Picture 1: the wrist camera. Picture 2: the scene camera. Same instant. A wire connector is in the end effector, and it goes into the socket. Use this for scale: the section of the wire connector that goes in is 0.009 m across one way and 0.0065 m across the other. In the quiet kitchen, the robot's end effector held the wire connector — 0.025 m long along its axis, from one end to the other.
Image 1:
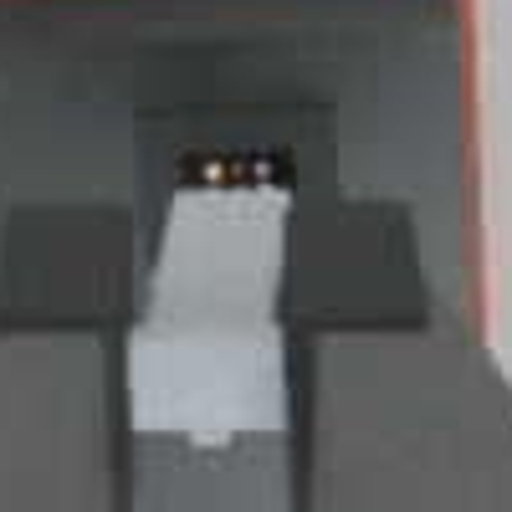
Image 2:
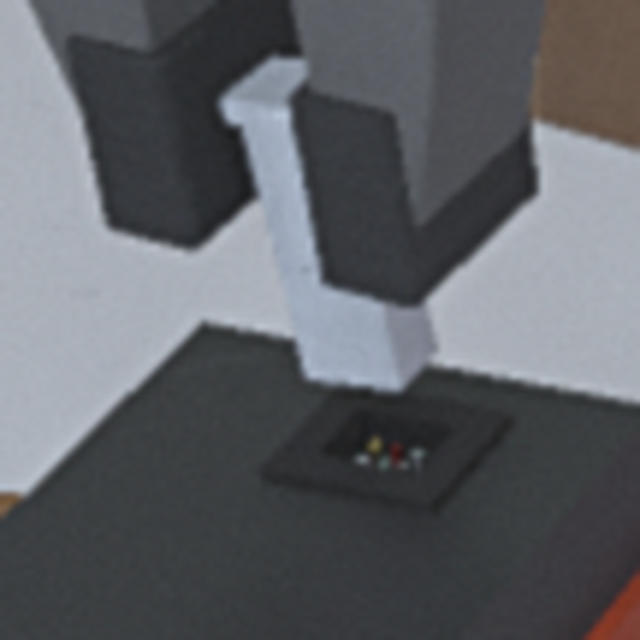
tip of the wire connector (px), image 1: (236, 228)
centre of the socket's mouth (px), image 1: (238, 189)
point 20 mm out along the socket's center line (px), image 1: (232, 310)
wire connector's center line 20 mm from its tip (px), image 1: (212, 351)
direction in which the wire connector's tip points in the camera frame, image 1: [0.16, -0.35, 0.92]
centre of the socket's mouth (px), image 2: (386, 440)
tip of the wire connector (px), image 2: (373, 366)
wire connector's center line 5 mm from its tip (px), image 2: (359, 311)
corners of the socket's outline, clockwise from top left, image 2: (358, 408), (457, 427), (416, 473), (315, 453)
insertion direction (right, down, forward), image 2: [0.05, 0.78, 0.63]
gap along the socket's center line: 7.0 mm
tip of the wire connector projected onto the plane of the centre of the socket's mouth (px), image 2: (387, 439)
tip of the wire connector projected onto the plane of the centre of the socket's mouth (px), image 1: (238, 188)
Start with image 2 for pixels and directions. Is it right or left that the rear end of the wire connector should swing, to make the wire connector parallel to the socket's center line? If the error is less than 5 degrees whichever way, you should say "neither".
neither
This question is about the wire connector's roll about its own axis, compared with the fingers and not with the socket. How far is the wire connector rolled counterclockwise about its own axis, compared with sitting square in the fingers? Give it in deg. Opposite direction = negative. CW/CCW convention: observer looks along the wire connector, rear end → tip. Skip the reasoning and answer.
3
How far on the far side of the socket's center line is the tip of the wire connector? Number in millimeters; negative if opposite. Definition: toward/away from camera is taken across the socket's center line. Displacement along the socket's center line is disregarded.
0.1
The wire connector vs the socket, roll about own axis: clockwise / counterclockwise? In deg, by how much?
0 degrees
